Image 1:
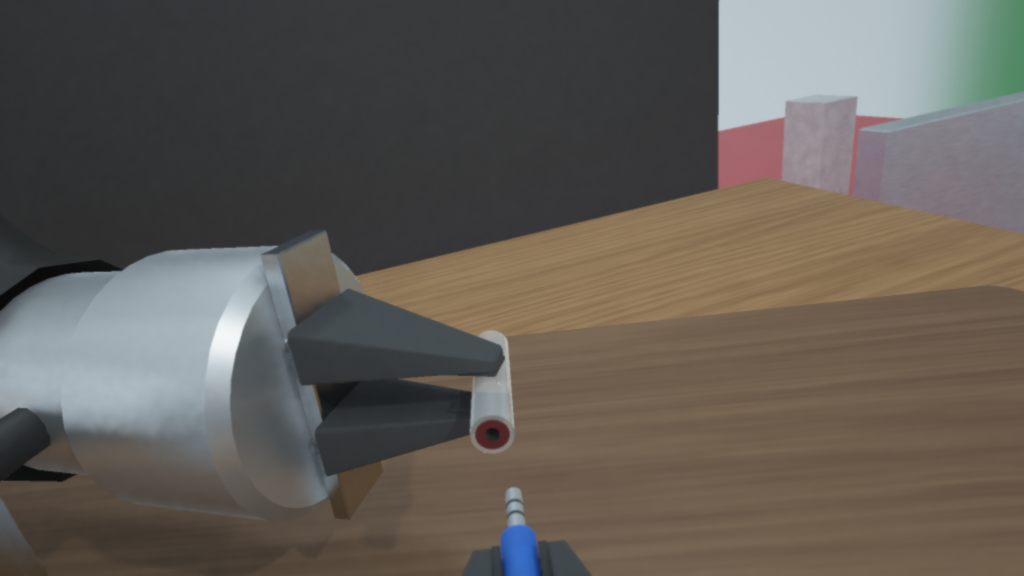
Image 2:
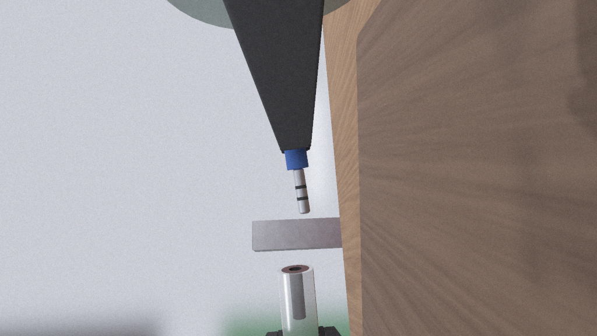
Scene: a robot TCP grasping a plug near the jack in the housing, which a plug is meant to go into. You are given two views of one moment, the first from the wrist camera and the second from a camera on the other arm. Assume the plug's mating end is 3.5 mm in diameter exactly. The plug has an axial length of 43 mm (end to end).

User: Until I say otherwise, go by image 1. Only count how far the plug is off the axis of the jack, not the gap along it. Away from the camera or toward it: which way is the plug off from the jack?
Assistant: away

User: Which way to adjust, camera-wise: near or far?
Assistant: Near.
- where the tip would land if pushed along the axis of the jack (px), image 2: [309, 264]
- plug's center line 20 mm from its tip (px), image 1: [520, 563]

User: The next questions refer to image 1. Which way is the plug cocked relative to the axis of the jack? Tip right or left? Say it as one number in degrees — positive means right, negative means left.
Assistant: -2

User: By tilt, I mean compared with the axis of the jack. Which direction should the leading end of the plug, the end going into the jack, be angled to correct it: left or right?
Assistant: right
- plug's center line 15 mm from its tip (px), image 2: [297, 165]
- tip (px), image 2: [304, 213]
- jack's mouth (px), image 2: [295, 269]
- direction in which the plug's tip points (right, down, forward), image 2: [0.15, 0.99, -0.06]

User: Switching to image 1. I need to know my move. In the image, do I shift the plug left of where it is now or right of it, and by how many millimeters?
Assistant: Left of it, 4.1 mm
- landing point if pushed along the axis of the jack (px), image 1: [510, 448]
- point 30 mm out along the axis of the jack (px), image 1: [493, 529]
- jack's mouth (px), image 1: [492, 434]

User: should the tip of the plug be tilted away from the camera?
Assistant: no

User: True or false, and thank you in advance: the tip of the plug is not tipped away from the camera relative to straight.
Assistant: False
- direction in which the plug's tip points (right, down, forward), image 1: [-0.06, -0.28, 0.96]
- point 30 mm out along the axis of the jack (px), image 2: [286, 167]
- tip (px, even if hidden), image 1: [513, 492]

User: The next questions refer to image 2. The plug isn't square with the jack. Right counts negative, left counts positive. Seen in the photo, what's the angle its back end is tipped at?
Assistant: 4°

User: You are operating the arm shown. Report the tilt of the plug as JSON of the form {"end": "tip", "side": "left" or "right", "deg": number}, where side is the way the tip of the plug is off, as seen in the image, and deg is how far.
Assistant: {"end": "tip", "side": "right", "deg": 4}
